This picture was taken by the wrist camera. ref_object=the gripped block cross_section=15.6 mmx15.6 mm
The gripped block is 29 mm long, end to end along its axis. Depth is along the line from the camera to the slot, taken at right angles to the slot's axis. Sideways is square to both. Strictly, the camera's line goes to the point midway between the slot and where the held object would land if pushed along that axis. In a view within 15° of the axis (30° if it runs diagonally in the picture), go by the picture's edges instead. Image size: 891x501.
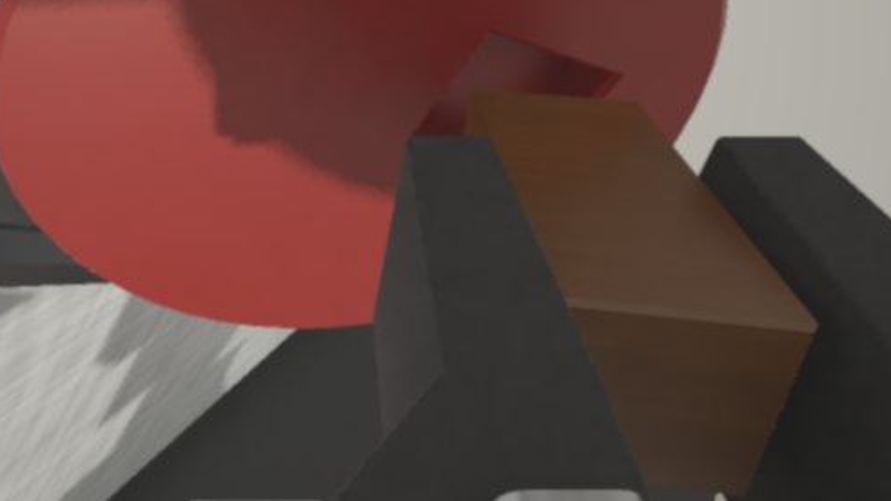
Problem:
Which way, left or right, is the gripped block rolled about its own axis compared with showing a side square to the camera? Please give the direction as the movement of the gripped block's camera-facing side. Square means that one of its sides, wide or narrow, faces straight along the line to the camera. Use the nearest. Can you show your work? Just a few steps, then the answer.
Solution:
Across its tip, its midline runs from (459, 154) to (617, 167)
Square to the camera, that would run from (464, 187) to (615, 132)
So it's rolled about 31° right
=> right
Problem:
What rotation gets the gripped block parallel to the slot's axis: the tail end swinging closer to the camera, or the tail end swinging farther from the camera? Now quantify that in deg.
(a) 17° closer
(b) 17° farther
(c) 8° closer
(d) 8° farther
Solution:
b
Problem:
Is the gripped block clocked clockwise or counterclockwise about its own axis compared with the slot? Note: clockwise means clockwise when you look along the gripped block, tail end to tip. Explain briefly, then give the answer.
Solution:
Across its tip, its midline runs from (459, 154) to (617, 167)
Matched to the slot, that would run from (469, 130) to (605, 191)
So it's rolled about 22° counterclockwise
=> counterclockwise
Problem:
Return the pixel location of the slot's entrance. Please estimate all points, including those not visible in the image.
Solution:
(510, 112)
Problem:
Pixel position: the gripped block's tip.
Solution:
(537, 160)
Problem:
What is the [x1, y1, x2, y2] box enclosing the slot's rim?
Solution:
[408, 36, 616, 177]
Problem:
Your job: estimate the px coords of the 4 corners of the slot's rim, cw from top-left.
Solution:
(492, 36), (616, 77), (525, 177), (408, 145)
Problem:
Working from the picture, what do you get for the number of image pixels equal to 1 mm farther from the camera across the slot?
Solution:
6.2
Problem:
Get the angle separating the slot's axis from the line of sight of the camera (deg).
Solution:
49°
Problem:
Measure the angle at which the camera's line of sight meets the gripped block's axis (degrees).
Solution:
36°
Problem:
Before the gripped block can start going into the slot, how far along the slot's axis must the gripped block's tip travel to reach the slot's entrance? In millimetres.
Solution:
7.1 mm
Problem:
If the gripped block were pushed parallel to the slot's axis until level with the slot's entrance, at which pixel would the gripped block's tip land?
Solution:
(510, 113)
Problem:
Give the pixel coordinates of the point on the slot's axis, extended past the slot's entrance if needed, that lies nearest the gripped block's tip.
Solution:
(537, 159)
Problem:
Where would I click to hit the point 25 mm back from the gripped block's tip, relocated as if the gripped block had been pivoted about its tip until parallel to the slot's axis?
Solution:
(680, 406)
